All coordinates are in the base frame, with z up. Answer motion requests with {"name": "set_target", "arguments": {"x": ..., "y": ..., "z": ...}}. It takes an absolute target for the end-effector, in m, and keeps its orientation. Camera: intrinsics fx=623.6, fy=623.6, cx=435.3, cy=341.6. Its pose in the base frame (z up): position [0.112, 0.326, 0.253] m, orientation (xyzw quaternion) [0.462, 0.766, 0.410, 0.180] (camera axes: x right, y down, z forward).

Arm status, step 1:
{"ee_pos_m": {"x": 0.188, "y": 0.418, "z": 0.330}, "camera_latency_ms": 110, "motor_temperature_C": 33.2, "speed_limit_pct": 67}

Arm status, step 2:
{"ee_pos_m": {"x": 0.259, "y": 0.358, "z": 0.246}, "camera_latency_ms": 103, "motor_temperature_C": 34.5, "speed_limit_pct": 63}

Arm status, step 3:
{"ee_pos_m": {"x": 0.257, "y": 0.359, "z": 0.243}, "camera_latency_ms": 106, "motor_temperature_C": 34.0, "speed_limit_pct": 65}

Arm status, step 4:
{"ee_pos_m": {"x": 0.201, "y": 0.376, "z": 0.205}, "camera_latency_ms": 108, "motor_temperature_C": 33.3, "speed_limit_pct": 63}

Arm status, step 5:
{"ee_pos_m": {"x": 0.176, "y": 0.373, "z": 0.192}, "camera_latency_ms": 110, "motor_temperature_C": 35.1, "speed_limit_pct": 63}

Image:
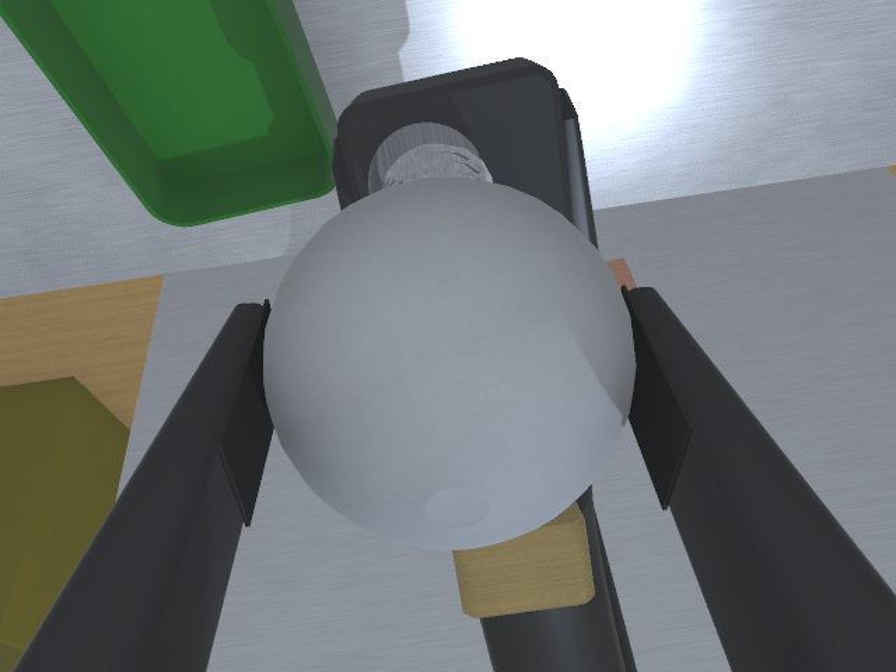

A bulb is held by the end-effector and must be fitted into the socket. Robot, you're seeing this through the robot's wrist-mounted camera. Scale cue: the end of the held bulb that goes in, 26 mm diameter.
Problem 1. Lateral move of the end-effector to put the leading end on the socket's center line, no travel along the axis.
{"name": "set_target", "arguments": {"x": 0.176, "y": 0.370, "z": 0.191}}
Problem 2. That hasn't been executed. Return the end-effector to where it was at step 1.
{"name": "set_target", "arguments": {"x": 0.188, "y": 0.418, "z": 0.330}}
